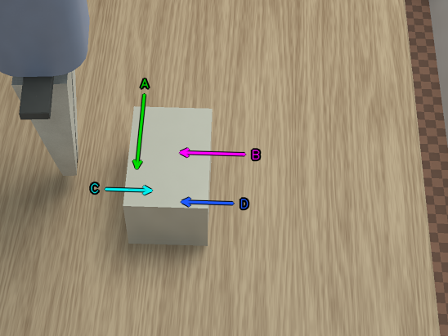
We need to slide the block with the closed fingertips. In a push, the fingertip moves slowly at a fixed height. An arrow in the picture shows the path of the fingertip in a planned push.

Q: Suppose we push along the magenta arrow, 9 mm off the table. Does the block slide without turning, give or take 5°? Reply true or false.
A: false
